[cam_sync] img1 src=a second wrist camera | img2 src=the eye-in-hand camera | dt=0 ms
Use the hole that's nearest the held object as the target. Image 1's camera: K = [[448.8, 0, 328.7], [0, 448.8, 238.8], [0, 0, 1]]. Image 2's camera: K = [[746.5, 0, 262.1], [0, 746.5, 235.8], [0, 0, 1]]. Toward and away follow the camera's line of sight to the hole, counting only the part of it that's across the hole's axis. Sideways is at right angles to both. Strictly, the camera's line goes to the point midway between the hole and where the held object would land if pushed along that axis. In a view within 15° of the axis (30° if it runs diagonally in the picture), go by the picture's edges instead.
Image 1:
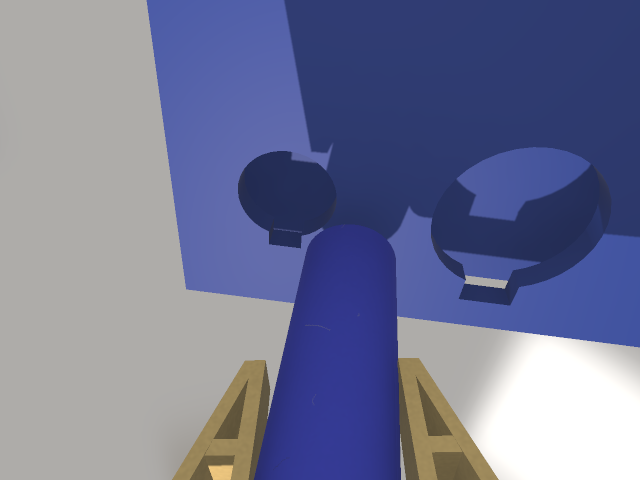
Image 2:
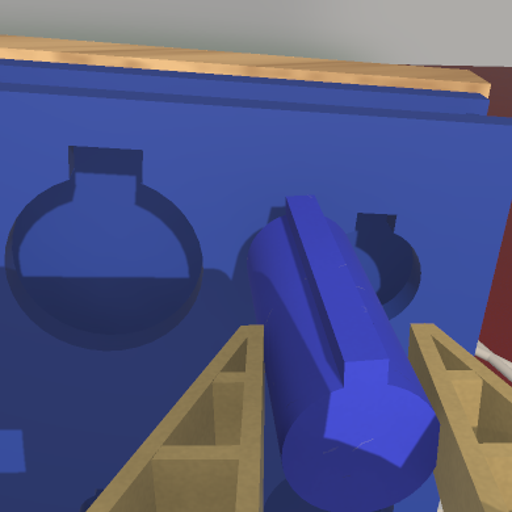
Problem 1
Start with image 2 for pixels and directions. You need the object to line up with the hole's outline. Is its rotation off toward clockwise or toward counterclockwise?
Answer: It's off toward counterclockwise.
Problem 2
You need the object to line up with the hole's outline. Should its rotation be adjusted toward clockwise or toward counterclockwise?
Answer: It should be adjusted toward clockwise.
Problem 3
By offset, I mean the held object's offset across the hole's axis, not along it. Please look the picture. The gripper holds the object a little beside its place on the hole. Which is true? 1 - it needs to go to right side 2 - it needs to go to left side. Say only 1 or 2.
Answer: 1
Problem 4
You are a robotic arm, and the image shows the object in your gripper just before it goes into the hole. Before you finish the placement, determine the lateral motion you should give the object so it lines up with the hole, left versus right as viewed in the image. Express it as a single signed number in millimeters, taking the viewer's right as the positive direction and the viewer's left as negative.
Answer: +12 mm
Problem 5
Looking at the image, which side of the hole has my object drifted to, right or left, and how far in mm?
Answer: Left, 12 mm
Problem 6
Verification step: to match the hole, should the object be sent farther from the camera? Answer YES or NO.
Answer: YES
